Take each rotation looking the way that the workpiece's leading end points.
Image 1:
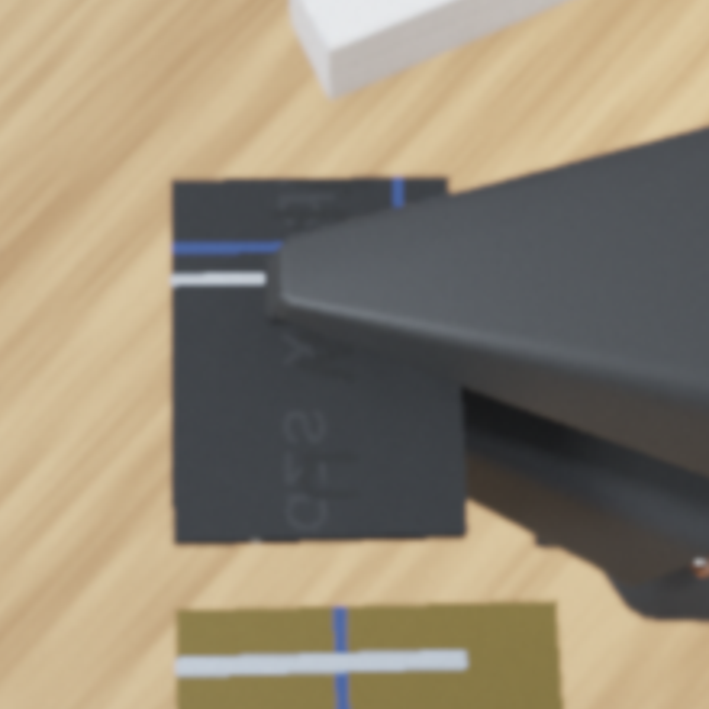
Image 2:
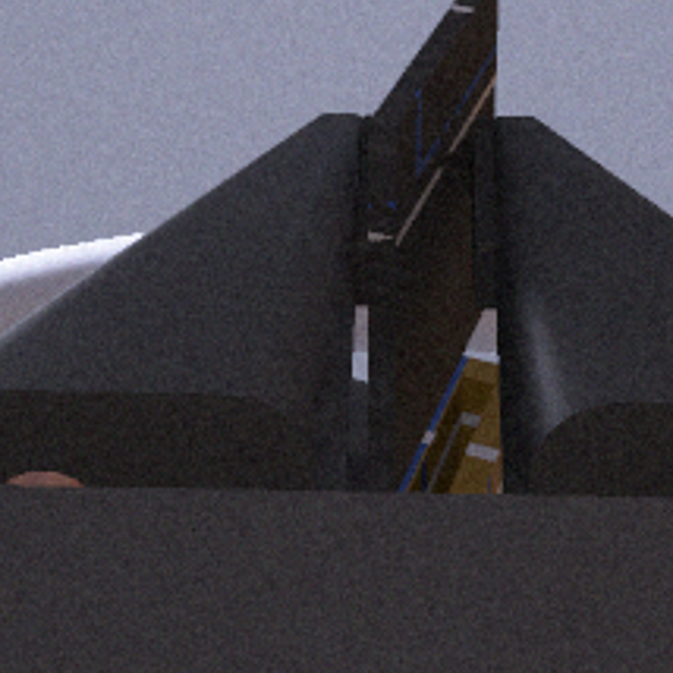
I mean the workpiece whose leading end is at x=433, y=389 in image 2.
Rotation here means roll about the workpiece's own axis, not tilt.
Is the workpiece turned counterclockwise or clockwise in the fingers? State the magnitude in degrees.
Clockwise, 19°
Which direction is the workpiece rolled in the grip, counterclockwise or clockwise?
Clockwise
